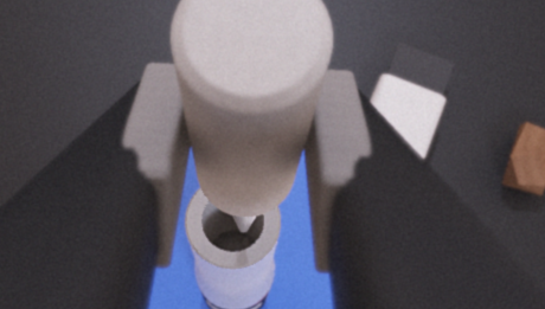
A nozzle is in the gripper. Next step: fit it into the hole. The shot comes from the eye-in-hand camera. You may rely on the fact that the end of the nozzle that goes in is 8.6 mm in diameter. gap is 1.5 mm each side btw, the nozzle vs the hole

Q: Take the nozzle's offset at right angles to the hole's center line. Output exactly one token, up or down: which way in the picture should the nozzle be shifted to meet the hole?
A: up
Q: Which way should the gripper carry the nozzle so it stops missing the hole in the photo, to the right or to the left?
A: It should carry it to the left.
